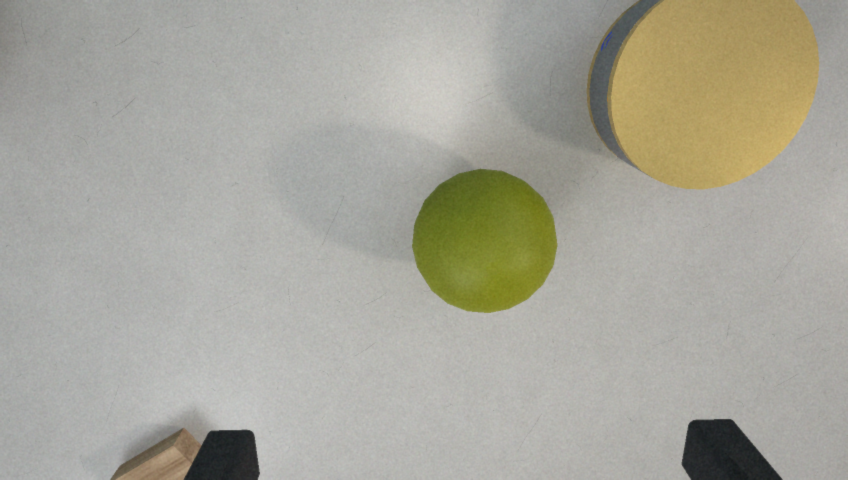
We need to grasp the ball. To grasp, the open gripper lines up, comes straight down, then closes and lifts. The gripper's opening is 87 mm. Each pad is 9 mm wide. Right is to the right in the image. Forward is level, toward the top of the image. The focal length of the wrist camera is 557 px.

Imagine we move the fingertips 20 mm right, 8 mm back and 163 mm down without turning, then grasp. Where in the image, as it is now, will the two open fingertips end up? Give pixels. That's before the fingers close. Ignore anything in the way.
[390, 231] and [569, 227]

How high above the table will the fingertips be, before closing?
14 mm

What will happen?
It's held firmly, and lifts cleanly.
